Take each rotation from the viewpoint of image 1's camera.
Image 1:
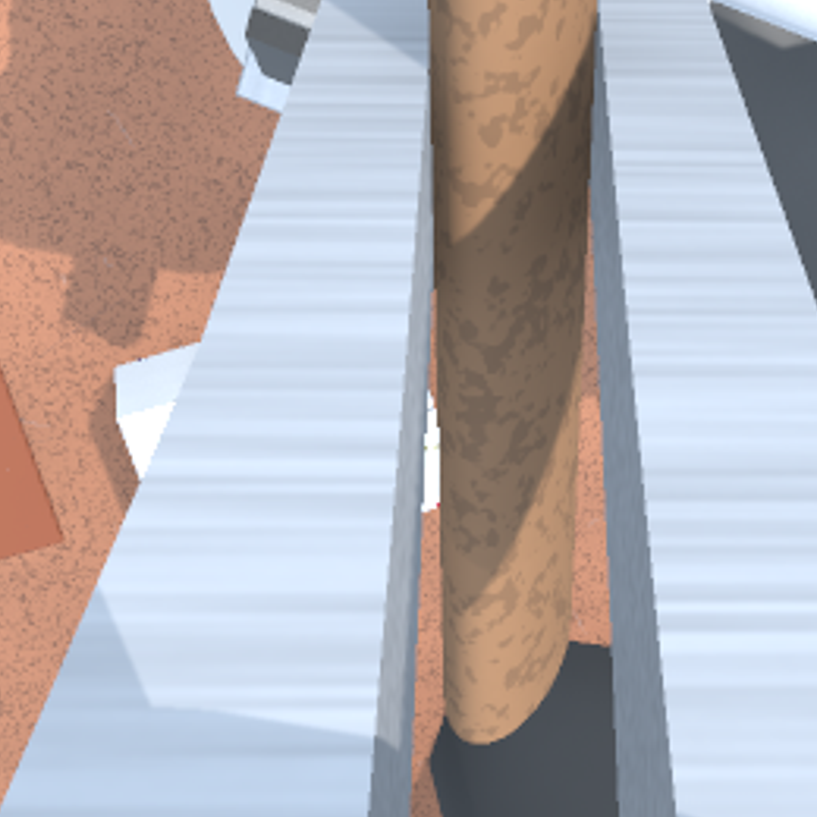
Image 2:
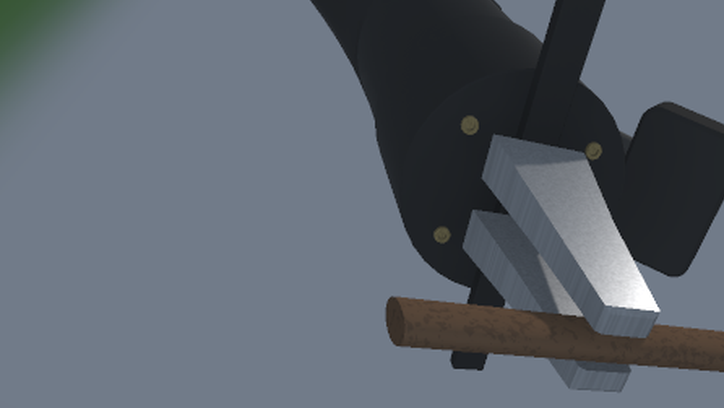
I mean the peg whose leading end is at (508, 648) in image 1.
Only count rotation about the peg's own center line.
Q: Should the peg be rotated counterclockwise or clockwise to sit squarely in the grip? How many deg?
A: 17° counterclockwise
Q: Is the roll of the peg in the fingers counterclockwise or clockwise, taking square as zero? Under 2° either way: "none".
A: clockwise
